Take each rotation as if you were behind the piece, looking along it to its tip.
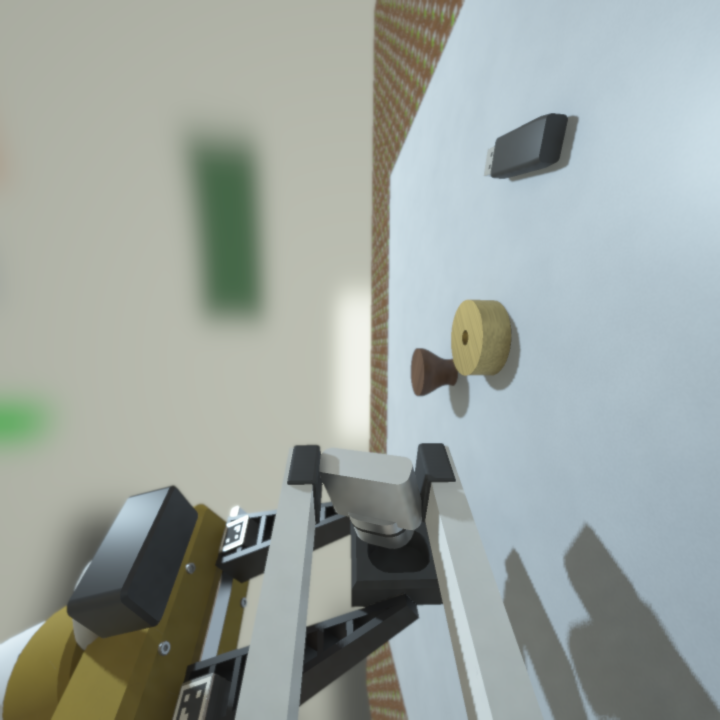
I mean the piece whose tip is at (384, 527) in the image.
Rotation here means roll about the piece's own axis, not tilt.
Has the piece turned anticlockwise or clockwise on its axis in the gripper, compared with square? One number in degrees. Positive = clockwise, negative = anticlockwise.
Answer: +23
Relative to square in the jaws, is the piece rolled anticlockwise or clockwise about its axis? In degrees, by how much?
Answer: clockwise, 23°
